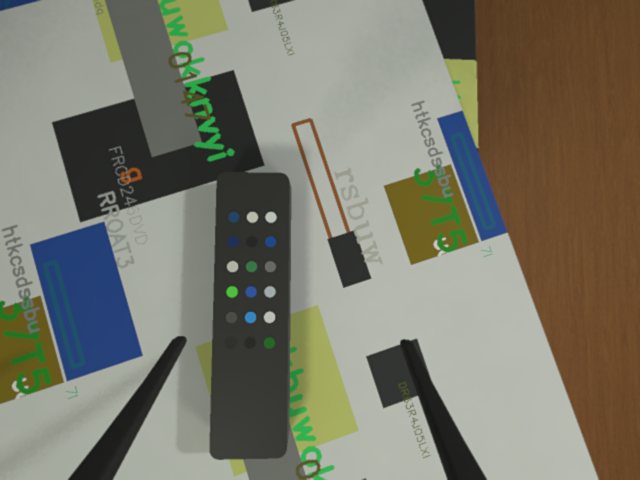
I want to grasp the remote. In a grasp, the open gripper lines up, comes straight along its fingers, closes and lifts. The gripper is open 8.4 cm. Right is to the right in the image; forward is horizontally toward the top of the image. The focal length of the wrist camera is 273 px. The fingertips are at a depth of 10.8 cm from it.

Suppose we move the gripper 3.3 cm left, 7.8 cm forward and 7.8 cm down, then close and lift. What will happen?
It's held firmly, and lifts cleanly.

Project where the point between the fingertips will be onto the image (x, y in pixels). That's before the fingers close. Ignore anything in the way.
(254, 191)

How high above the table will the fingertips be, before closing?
0.9 cm
